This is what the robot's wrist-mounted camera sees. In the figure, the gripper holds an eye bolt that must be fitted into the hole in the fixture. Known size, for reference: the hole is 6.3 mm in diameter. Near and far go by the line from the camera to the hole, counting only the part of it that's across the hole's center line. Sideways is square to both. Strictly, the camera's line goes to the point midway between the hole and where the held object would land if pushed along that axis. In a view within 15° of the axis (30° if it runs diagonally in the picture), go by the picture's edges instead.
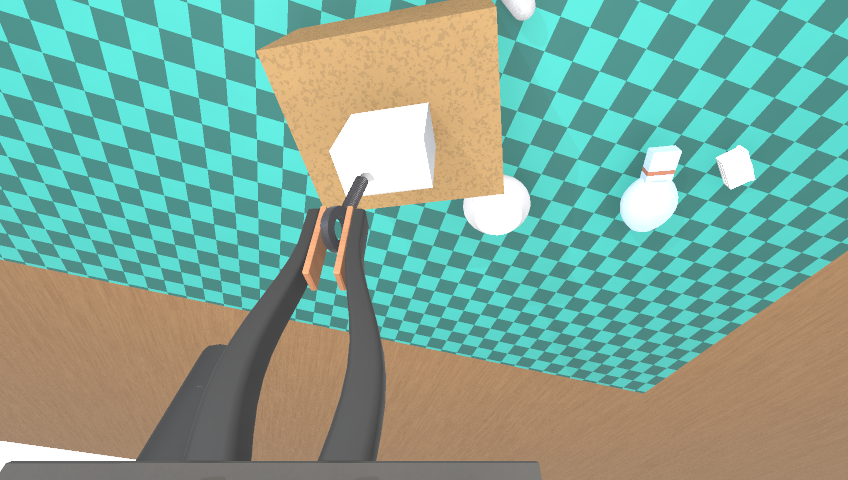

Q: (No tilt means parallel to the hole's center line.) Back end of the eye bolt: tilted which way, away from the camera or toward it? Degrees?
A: Away from the camera, 12.2°
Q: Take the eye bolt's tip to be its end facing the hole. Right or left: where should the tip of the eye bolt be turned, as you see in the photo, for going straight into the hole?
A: left
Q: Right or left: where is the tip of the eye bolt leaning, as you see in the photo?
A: right
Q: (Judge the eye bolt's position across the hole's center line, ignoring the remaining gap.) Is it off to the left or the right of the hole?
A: left
